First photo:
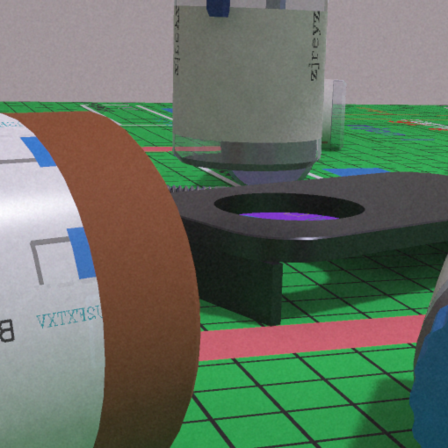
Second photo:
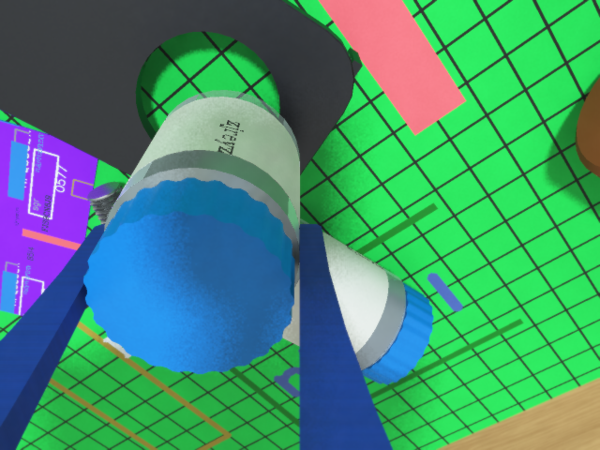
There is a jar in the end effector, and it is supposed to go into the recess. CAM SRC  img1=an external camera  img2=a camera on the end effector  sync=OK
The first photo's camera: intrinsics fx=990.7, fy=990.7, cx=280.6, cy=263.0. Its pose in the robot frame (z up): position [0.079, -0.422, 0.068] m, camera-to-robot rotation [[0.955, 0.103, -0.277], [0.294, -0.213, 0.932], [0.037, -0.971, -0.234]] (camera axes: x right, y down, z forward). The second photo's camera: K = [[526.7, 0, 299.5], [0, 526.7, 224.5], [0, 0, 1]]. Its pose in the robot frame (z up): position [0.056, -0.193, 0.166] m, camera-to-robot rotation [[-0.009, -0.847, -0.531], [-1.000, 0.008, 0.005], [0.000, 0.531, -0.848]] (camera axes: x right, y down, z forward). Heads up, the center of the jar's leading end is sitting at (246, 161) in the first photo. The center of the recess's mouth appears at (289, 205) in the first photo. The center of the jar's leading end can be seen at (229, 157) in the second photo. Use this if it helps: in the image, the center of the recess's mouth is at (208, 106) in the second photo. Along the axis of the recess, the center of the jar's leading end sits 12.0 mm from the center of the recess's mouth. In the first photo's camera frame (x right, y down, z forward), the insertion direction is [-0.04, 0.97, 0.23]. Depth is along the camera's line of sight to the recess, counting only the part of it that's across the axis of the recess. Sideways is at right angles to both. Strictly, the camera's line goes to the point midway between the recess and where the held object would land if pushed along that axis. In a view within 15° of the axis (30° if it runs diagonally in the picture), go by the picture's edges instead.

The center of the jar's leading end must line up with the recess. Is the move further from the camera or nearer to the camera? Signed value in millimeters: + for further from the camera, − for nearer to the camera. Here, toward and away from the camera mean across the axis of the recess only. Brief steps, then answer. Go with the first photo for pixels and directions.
The first photo: leading end at (246, 161), recess at (289, 205)
The second photo: leading end at (229, 157), recess at (208, 106)
Let g be the gap along the axis, d the offset away from the first photo's camera, and s the offset to the right in the first photo
s ≈ -11.9 mm
In the first photo it looks 11.2 mm out along the axis: 0.98 g + 0.18 d = 11.2
In the second photo it looks 10.6 mm across the axis (right is positive): -0.71 d - 0.71 s = 10.6
Solving: g = 12.0 mm, d = -3.0 mm
Final answer: 3.0
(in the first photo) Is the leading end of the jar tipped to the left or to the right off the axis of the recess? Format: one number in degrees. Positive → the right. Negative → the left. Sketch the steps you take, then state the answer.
Leading end at (246, 161)
30 mm back along its center line: (249, 46)
If it were straight, that would be at (249, 46)
The difference has a component of 0.0 px to the right
At about 3.87 px/mm, that's 0.0 / 3.87 = 0.0 mm
Its back end leans asin(0.0 / 30) = 0° that way
Final answer: 0
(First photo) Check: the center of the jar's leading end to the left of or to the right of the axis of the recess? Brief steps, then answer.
Leading end at (246, 161), recess at (289, 205)
Gap along the axis ≈ 12.0 mm
Pushed straight in, it lands at (245, 206)
Its miss has a component of 44.2 px to the left
Scale that way ≈ 3.7 px/mm
Offset = 44.2 / 3.7 = 11.9 mm
Final answer: left
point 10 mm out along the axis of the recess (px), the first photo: (290, 169)
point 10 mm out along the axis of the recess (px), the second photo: (202, 118)
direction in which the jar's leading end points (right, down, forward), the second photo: [0.00, -0.53, 0.85]
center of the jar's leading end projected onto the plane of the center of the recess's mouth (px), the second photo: (233, 140)
